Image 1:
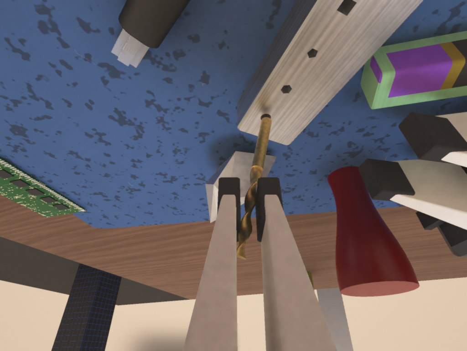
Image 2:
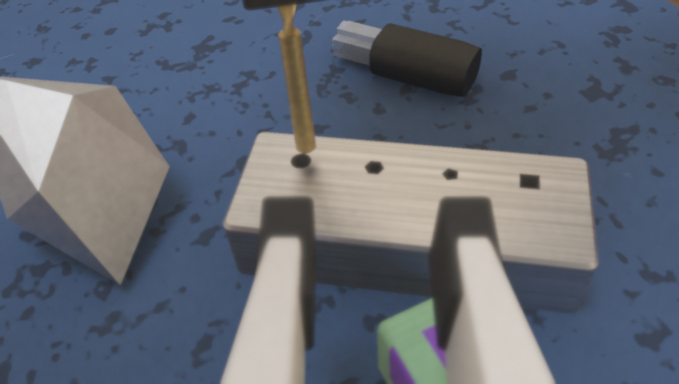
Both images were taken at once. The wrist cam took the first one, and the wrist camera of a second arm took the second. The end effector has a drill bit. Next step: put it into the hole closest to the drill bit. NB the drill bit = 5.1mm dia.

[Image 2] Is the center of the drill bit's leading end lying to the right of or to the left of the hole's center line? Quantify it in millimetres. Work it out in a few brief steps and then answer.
Leading end at (306, 148), hole at (300, 160)
Gap along the axis ≈ 3.8 mm
Pushed straight in, it lands at (307, 159)
Its miss has a component of 7.0 px to the right
Scale that way ≈ 3.91 px/mm
Offset = 7.0 / 3.91 = 1.8 mm
Final answer: Right, 1.8 mm
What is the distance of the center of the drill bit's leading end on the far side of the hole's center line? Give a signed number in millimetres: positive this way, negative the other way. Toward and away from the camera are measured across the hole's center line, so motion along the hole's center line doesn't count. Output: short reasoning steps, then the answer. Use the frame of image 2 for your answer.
Image 2: leading end at (306, 148), hole at (300, 160)
Image 1: leading end at (266, 120), hole at (265, 117)
Let g be the gap along the axis, d the offset away from image 2's camera, and s the offset to the right in image 2
s ≈ 1.8 mm
In image 2 it looks 2.8 mm out along the axis: 0.7 g + 0.71 d - 0.01 s = 2.8
In image 1 it looks 0.3 mm across the axis (right is positive): -0.97 d + 0.26 s = 0.3
Solving: g = 3.9 mm, d = 0.2 mm
Final answer: 0.2
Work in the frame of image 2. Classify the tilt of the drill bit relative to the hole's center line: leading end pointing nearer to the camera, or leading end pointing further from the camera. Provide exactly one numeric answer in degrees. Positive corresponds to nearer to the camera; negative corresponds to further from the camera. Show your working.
Leading end at (306, 148)
30 mm back along its center line: (290, 36)
If it were straight, that would be at (292, 50)
The difference has a component of 16.5 px further from the camera
At about 2.7 px/mm, that's 16.5 / 2.7 = 6.1 mm
Its rear end leans asin(6.1 / 30) = 12° that way, so its leading end points nearer to the camera
Final answer: 12
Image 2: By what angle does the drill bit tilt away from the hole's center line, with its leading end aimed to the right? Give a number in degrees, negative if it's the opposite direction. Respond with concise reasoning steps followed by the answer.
Leading end at (306, 148)
30 mm back along its center line: (290, 36)
If it were straight, that would be at (292, 50)
The difference has a component of 0.3 px to the left
At about 4.55 px/mm, that's 0.3 / 4.55 = 0.1 mm
Its rear end leans asin(0.1 / 30) = 0° that way
Final answer: 0
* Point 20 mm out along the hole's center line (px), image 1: (268, 147)
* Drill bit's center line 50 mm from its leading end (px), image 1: (249, 207)
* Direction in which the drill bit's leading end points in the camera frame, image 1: [0.20, -0.80, 0.57]
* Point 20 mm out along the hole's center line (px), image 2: (291, 101)
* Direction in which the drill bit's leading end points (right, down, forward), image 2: [0.09, 0.79, 0.60]
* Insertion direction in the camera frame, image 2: [0.06, 0.66, 0.75]
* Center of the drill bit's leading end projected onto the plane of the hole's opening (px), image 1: (266, 115)
